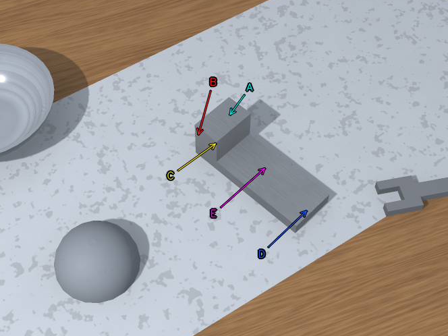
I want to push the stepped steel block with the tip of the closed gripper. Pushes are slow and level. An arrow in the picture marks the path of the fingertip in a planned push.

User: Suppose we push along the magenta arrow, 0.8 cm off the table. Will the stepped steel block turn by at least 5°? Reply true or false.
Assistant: true
